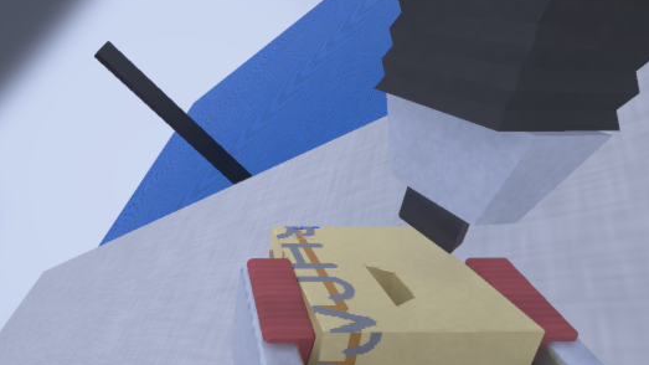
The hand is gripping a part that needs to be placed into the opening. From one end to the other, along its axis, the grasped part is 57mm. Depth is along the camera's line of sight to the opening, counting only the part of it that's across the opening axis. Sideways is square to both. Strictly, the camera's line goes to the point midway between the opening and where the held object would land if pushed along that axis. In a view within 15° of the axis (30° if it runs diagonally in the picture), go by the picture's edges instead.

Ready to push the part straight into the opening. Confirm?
Not yet. Swing the part's back end 4° left, pivoting on its leading end. Turn it 10° clockwise, as seen from its back end. Move the part 3 mm left and 2 mm to the far side. Then push it straight in.
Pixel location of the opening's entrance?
(391, 283)
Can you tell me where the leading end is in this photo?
(432, 233)
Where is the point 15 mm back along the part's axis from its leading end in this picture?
(473, 121)
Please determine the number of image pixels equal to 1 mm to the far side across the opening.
3.5
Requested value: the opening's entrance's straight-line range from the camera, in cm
7.0 cm
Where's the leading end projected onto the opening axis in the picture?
(407, 220)
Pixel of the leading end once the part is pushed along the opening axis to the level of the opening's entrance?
(414, 299)
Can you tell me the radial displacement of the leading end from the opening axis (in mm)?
4
